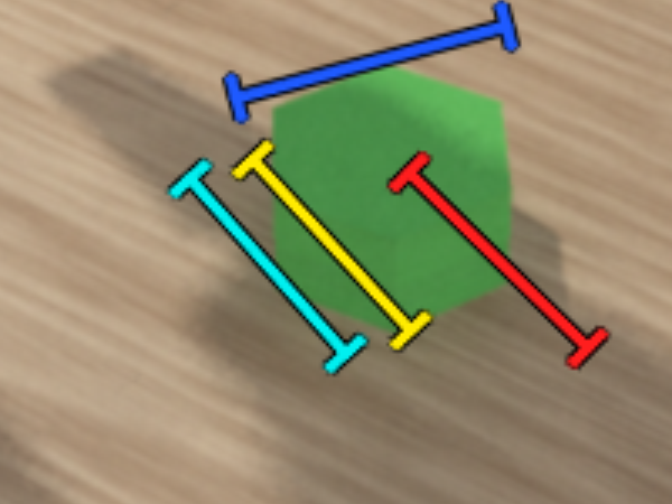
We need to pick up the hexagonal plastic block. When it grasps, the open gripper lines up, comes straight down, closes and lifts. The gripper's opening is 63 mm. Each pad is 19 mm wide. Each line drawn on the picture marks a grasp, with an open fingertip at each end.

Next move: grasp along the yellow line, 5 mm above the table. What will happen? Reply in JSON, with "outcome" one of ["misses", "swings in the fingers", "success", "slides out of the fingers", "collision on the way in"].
{"outcome": "success"}
